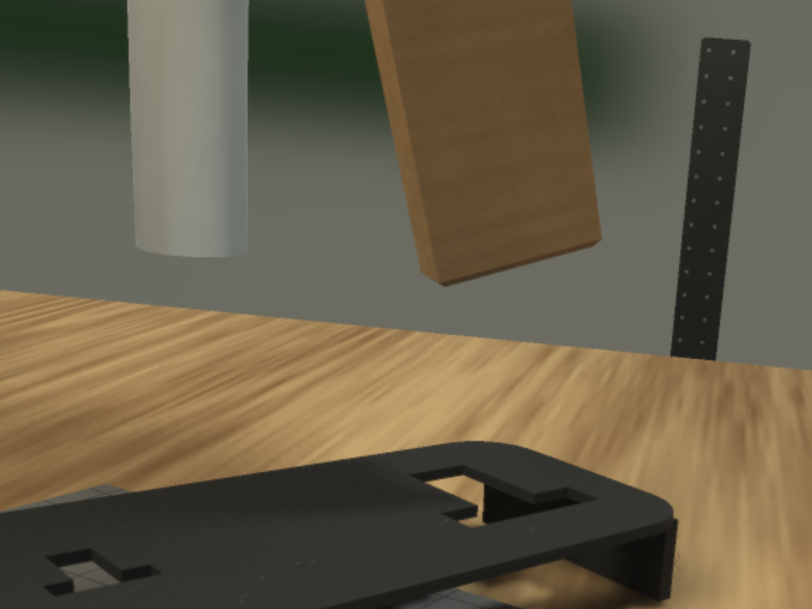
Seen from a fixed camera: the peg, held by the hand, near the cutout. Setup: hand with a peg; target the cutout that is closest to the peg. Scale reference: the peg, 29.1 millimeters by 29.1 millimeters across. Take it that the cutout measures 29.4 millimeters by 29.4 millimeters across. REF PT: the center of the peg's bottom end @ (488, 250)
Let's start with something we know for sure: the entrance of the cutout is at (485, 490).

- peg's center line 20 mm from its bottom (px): (467, 130)
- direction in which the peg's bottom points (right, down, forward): [0.13, 0.87, 0.47]
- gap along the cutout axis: 42 mm
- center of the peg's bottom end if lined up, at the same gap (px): (496, 252)
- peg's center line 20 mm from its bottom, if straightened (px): (494, 128)
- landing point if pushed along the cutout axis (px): (477, 486)
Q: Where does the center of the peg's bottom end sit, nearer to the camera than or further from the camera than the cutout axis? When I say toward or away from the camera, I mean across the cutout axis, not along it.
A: further
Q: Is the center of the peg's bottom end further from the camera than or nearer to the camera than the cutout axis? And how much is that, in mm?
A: 2 mm further
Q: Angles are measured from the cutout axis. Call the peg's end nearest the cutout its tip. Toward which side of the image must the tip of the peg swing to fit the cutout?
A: Left
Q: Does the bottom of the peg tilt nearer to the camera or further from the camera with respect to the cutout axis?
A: further
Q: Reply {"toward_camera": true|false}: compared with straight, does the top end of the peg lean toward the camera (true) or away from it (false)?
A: {"toward_camera": true}
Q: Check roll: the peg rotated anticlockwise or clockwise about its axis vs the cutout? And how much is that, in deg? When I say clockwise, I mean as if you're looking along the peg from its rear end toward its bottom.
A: 16° clockwise
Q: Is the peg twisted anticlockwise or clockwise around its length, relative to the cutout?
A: clockwise
